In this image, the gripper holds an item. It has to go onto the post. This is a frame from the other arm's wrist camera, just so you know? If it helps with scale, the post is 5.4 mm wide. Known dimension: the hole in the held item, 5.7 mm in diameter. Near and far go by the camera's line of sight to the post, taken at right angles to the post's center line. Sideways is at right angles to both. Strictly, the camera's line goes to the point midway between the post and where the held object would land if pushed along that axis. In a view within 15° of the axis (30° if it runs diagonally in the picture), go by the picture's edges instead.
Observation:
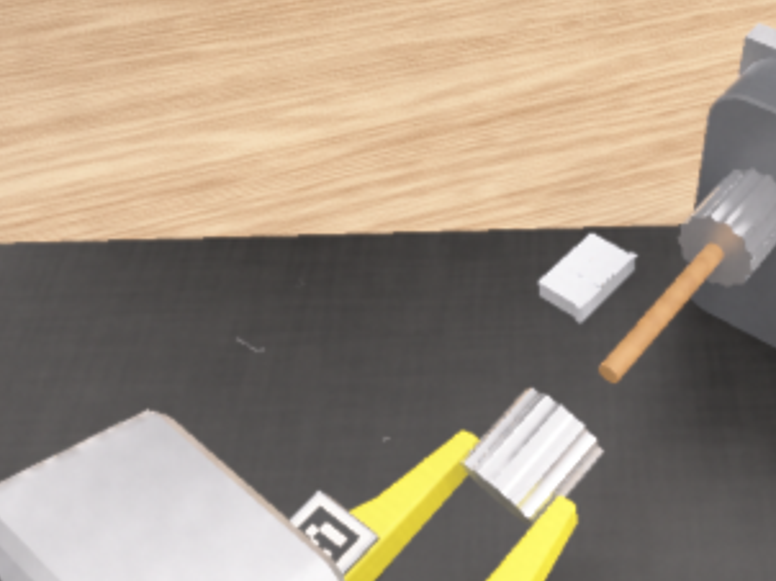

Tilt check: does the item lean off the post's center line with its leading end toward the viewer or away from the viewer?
toward

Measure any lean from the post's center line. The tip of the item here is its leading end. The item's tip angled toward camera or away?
toward

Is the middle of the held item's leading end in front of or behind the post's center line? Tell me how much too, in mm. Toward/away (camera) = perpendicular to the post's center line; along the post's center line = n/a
1.2 mm in front

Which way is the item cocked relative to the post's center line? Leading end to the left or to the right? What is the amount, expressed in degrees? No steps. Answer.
0.1° right

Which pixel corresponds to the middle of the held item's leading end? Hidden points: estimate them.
(563, 422)

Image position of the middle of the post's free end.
(608, 374)

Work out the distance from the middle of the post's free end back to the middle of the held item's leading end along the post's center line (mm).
17.4

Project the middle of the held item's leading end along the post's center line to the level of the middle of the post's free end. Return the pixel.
(608, 371)
